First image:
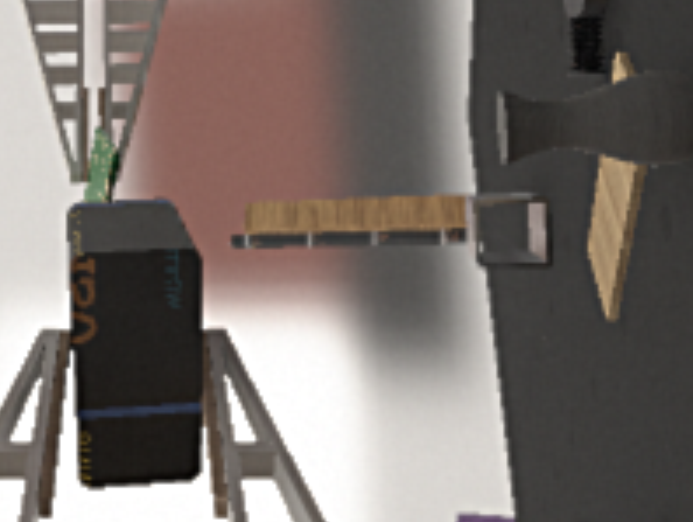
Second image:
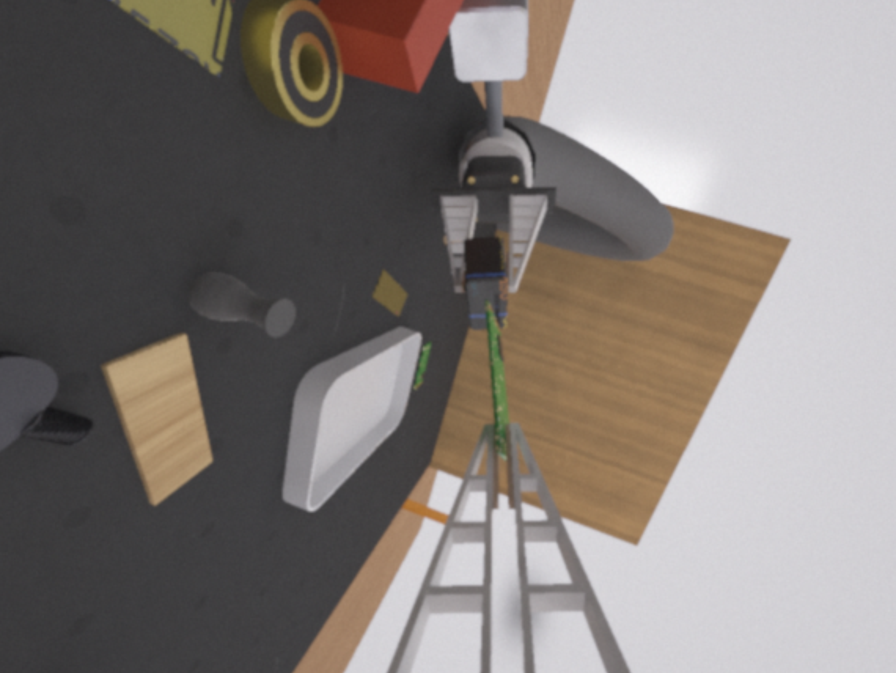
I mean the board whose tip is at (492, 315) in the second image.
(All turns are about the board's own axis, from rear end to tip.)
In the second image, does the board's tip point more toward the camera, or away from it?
Away
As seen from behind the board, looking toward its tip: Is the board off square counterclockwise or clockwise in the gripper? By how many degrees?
Counterclockwise, 11°
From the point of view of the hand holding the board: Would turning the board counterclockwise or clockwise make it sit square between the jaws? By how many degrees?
Clockwise, 11°
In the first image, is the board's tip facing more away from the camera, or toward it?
Toward
